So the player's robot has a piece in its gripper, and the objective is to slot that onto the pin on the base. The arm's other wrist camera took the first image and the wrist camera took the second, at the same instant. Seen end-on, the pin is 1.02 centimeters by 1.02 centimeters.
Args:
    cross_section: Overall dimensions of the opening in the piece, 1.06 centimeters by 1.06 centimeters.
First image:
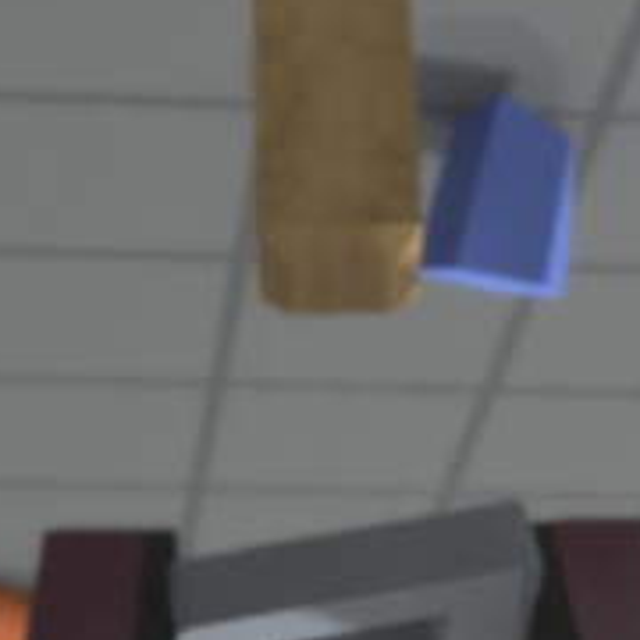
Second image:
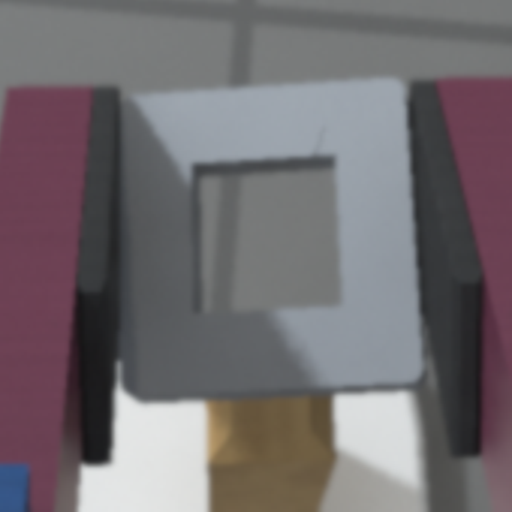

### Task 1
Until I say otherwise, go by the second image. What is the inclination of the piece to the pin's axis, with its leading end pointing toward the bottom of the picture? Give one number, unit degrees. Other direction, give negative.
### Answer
-1

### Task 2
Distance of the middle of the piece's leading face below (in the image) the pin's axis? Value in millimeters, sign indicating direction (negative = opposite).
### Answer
-7

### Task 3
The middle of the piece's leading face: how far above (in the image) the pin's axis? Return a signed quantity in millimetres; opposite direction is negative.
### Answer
7

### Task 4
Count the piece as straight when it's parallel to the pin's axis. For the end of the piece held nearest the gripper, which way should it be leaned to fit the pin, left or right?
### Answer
right

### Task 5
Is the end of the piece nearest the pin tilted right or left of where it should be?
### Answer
right

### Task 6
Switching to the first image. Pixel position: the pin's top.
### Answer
[339, 292]

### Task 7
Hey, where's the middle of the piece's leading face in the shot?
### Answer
[344, 593]

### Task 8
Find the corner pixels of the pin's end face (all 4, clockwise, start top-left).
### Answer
[290, 270], [390, 268], [388, 312], [290, 314]

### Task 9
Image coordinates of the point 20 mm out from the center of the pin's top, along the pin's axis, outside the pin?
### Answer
[350, 602]

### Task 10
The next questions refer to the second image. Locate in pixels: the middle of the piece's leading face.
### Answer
[273, 245]

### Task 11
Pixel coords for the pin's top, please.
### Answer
[269, 389]

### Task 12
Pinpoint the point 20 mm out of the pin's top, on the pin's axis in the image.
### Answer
[275, 342]

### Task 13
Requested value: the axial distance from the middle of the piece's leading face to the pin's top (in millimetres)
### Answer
17 mm

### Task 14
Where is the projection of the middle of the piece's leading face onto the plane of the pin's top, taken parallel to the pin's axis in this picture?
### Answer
[268, 292]

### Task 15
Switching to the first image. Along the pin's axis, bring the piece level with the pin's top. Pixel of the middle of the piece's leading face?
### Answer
[336, 342]
